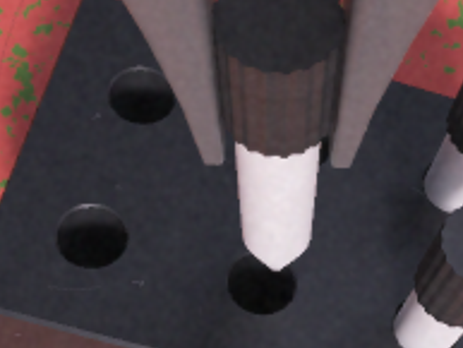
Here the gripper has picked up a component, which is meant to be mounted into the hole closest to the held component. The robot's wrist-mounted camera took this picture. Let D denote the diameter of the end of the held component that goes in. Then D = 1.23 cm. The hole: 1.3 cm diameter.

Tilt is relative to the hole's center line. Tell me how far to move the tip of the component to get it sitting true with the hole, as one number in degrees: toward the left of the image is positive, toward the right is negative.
5°
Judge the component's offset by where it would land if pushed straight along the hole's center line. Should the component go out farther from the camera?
No
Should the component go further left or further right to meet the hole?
left
